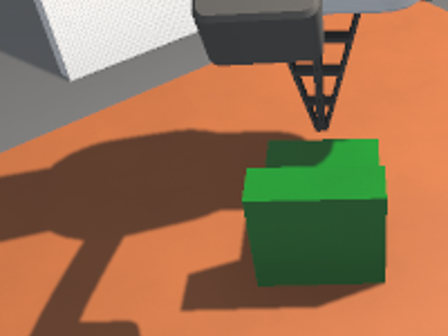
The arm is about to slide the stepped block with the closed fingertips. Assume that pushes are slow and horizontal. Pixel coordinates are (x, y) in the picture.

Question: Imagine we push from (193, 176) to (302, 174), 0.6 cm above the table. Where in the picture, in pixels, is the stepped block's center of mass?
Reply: (321, 209)

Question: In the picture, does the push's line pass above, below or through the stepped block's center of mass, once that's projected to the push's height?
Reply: Above it

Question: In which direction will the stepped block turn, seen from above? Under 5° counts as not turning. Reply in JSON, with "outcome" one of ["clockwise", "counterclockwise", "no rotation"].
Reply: {"outcome": "clockwise"}
